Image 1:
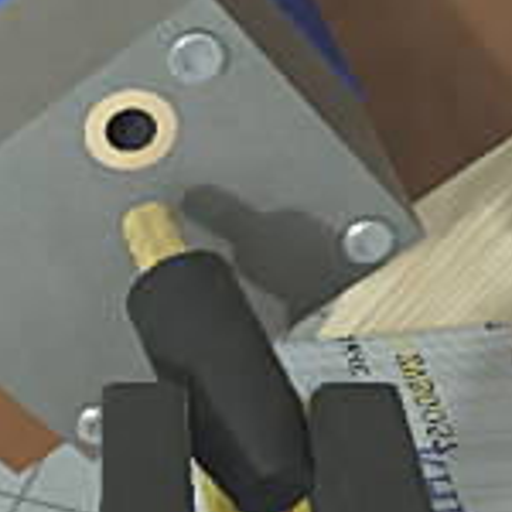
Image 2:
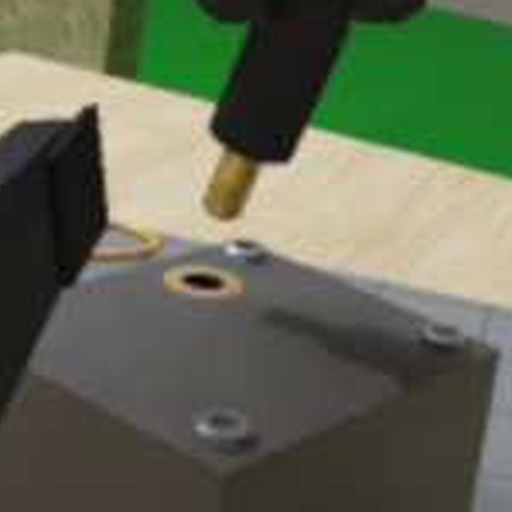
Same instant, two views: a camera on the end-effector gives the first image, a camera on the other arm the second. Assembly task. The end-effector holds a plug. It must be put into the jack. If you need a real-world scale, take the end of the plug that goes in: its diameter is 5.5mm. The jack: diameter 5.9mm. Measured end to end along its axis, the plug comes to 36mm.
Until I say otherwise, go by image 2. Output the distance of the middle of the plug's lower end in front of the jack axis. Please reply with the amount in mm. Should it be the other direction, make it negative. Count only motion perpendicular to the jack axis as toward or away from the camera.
4.0
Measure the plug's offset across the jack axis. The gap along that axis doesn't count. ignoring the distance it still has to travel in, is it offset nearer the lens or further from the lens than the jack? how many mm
nearer the lens, 4.0 mm
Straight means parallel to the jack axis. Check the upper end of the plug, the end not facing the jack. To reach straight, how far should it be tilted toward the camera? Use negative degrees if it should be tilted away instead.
-8°
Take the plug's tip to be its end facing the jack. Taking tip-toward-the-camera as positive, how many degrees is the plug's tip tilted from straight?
-8 degrees
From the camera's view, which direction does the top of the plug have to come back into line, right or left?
Left
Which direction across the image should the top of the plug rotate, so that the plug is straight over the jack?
Left
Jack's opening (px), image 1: (130,130)
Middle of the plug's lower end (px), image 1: (143,216)
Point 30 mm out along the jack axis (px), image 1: (168,297)
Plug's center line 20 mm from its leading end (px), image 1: (212,357)
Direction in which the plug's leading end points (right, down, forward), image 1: [-0.31, -0.63, 0.71]
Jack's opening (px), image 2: (203,281)
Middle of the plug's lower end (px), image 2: (219,213)
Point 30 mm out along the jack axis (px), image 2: (233,62)
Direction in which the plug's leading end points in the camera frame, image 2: [-0.40, 0.86, 0.32]
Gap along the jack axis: 11.0 mm
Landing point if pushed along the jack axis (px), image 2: (208,293)
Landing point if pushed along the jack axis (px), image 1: (131,160)
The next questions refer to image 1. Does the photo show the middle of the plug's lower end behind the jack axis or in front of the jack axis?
Behind
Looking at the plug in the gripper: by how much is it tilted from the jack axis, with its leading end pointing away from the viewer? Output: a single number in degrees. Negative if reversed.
-13
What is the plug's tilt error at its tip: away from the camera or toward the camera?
The tip is off by 13° toward the camera.
